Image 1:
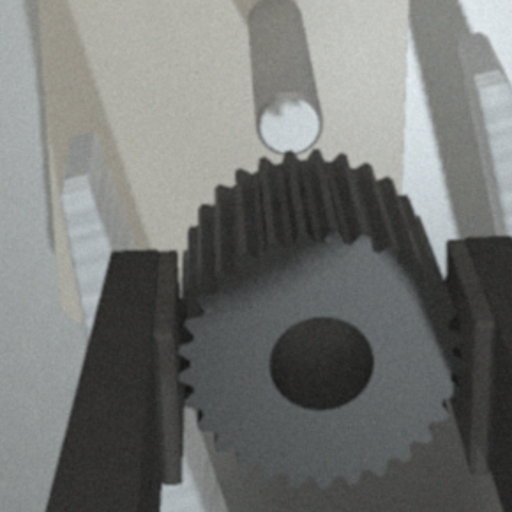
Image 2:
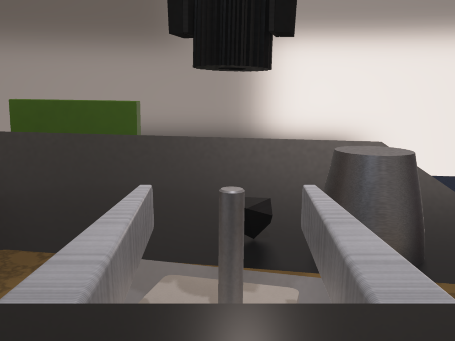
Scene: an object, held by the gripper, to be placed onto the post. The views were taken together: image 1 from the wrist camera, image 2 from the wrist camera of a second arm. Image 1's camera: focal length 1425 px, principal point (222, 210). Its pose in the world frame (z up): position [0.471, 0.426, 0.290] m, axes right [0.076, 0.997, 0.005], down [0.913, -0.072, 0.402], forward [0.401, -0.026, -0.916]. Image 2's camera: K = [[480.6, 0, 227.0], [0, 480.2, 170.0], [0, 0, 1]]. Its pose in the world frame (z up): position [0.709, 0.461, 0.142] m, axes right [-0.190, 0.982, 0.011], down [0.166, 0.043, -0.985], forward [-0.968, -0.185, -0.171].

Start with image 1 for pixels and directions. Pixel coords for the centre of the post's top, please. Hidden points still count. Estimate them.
(289, 125)
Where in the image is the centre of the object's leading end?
(305, 266)
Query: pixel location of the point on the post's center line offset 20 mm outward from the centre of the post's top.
(297, 181)
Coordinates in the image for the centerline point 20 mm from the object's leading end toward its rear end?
(319, 348)
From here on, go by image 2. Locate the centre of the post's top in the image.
(231, 188)
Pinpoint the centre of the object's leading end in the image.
(232, 68)
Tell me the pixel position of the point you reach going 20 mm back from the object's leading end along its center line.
(233, 9)
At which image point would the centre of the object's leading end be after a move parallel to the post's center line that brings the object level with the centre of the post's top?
(230, 189)
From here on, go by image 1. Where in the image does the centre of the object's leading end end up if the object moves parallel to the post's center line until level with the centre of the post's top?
(287, 130)
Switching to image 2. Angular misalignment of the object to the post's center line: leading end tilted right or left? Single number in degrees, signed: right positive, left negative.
-1
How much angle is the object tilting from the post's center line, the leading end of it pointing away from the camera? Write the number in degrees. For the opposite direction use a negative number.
-2
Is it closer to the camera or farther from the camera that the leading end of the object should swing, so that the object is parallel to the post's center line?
farther
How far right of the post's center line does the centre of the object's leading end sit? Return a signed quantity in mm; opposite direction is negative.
0
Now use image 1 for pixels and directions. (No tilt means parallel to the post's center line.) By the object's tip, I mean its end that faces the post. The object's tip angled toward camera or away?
away
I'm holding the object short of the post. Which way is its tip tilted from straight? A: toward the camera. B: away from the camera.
B
